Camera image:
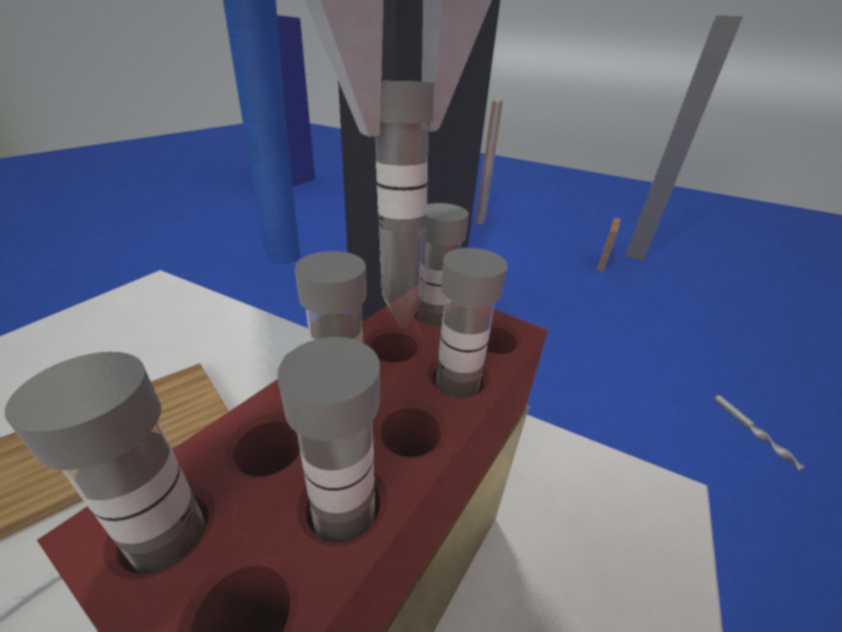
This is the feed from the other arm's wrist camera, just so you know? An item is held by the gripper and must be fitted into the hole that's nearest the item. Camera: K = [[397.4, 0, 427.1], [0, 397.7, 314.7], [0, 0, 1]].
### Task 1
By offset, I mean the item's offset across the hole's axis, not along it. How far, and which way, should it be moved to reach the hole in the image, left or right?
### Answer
4 mm left

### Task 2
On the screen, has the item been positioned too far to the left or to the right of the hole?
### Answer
It has been positioned too far to the right.

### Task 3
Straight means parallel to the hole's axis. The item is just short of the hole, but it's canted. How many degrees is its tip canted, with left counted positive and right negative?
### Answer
-2.3°

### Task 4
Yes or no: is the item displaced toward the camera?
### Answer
No

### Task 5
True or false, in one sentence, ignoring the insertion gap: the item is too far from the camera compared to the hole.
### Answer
True, it is too far from the camera.

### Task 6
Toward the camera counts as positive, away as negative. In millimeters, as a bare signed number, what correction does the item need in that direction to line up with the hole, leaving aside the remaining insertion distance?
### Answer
3

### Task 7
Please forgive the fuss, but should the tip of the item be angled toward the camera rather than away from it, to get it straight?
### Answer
No

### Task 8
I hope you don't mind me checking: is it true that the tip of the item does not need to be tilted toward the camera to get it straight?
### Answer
Yes
